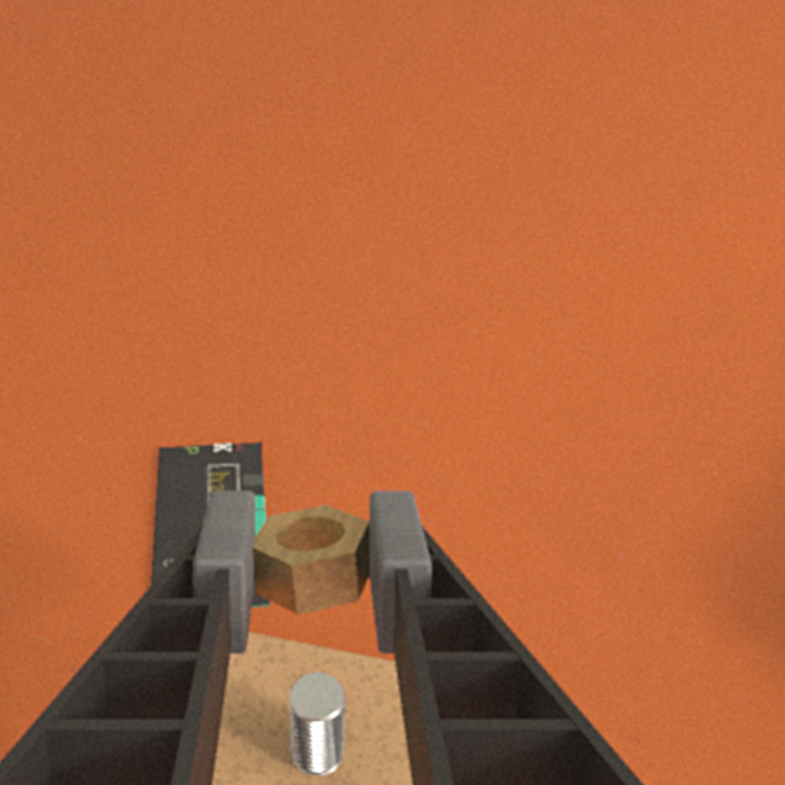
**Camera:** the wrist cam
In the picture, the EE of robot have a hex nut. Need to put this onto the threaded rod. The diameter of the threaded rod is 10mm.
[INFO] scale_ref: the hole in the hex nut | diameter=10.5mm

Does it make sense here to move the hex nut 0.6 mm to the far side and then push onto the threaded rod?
No. That move goes the wrong way. Swing the hex nut's rear end 5° right and 21° to the near side, pivoting on its bottom. Move the hex nut 0.6 mm to the near side. Then guide it straight on.
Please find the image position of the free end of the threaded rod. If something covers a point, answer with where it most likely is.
[317, 694]
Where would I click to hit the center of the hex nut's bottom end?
[314, 582]
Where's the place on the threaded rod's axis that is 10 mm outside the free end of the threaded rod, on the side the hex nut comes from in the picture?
[317, 662]
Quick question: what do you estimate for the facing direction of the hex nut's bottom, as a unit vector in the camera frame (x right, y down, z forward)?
[0.09, 0.92, 0.37]
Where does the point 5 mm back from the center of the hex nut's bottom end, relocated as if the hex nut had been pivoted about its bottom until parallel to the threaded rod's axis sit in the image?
[315, 561]
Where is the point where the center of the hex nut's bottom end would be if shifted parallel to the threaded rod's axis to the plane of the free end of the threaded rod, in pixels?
[314, 691]
